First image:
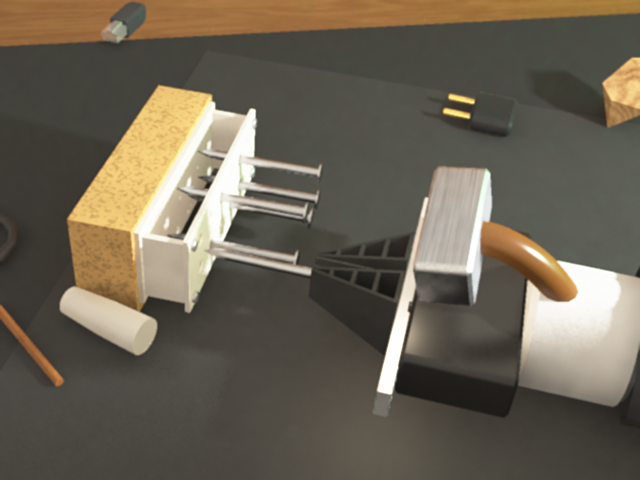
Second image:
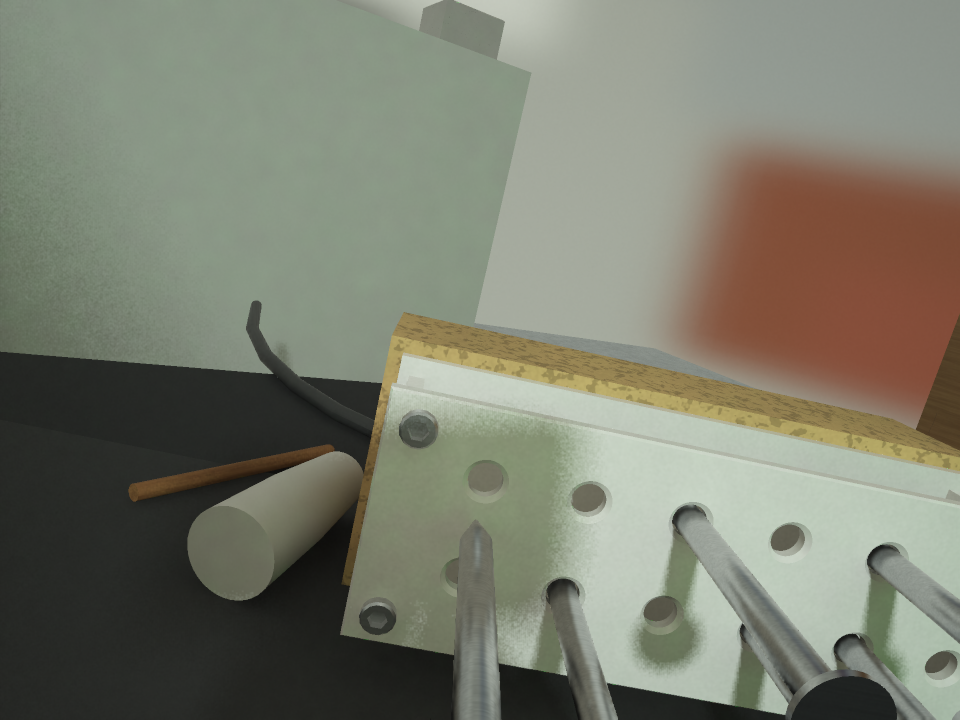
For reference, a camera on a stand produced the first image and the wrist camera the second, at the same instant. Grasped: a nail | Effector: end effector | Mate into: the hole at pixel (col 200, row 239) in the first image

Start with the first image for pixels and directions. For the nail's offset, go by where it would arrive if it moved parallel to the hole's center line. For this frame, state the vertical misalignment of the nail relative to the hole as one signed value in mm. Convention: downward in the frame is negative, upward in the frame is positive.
-4.8 mm
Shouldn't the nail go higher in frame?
Yes
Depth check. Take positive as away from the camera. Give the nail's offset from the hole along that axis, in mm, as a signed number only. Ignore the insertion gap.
+4.0
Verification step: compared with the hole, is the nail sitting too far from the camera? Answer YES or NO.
YES
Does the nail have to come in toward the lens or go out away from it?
in
